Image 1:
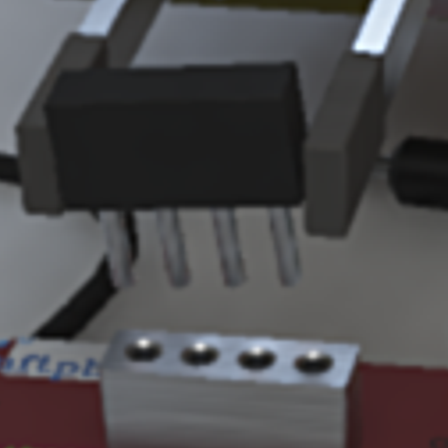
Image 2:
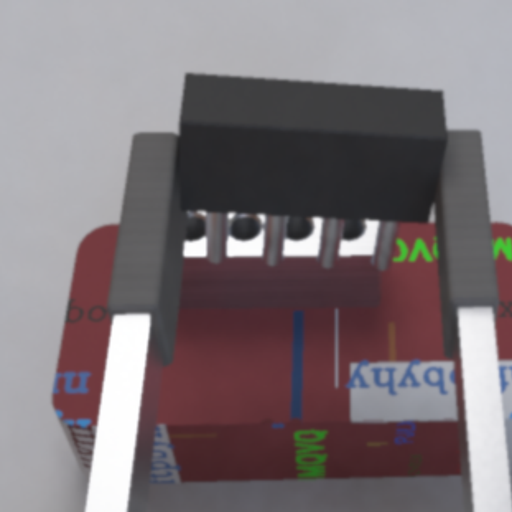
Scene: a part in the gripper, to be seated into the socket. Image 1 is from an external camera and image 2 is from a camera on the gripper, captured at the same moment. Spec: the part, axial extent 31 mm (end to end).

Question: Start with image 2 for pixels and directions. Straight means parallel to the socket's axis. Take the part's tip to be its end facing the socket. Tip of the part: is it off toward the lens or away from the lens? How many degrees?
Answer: Toward the lens, 4°
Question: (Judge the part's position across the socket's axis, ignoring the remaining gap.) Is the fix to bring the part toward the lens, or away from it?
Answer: Away from the lens, 10 mm.
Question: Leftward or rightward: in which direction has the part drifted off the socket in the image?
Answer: Rightward
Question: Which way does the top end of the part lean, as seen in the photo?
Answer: Right
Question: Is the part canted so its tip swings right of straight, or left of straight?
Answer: Left
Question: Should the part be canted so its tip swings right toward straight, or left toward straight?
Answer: Right
